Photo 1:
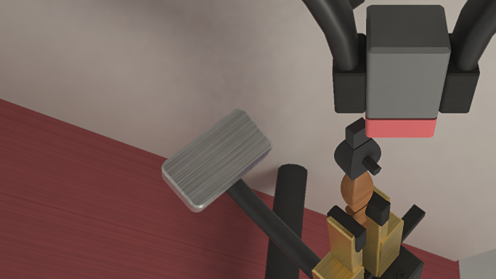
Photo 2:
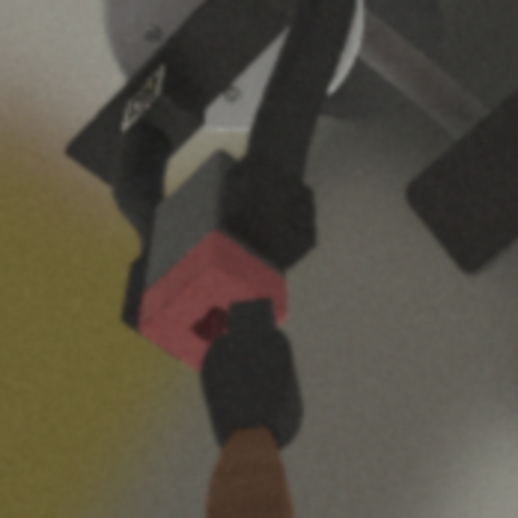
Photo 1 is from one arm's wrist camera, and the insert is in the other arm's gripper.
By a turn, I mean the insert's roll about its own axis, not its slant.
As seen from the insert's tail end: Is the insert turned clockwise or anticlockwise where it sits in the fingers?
Anticlockwise
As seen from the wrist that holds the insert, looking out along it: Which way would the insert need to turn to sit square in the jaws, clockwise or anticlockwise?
Clockwise
